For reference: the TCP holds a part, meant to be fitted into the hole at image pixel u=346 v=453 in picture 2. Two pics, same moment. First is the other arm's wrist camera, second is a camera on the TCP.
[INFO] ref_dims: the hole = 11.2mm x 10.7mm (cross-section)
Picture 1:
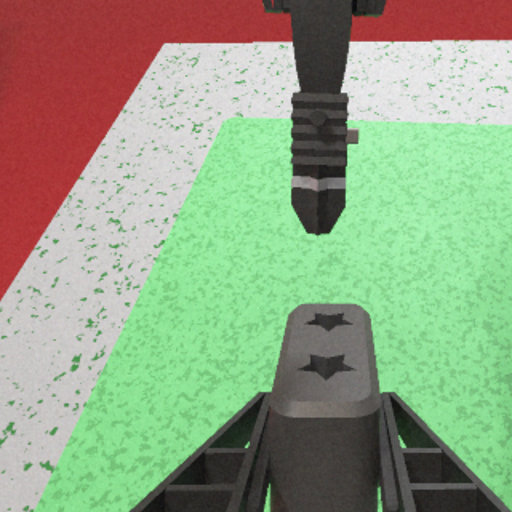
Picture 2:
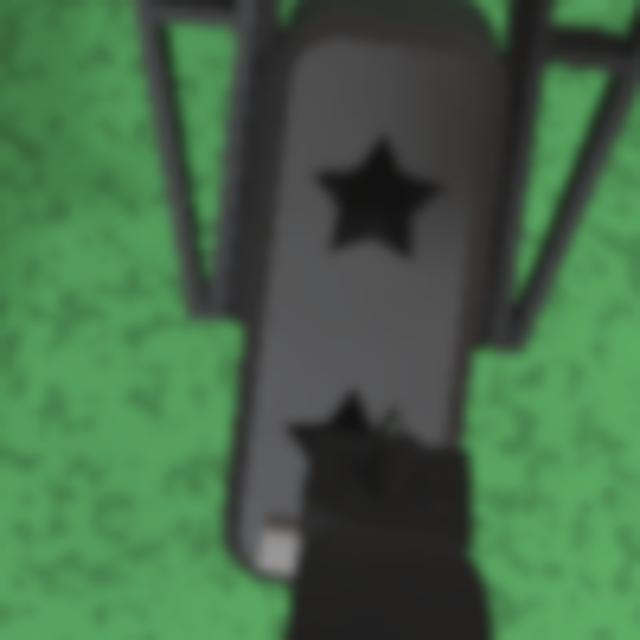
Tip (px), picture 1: [318, 232]
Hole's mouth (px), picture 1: [328, 320]
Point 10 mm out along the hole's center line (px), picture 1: [329, 278]
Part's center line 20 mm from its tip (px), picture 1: [320, 135]
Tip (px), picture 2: [383, 451]
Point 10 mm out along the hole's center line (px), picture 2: [343, 496]
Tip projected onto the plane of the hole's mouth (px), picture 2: [385, 358]
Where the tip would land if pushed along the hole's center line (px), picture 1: [317, 336]
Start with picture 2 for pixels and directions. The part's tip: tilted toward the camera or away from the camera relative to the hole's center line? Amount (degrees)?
0.0 degrees
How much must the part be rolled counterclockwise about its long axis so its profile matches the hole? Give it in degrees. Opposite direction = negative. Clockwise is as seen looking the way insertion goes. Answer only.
1.9
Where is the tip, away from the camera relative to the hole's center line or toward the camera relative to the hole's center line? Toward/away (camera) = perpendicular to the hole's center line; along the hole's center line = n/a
Toward
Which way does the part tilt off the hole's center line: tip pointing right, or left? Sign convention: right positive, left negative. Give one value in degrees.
0.6
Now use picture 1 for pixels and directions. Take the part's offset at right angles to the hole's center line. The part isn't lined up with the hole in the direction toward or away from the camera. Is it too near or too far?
Too near
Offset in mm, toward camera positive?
8.3 mm
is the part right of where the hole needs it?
no
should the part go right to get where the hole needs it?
yes
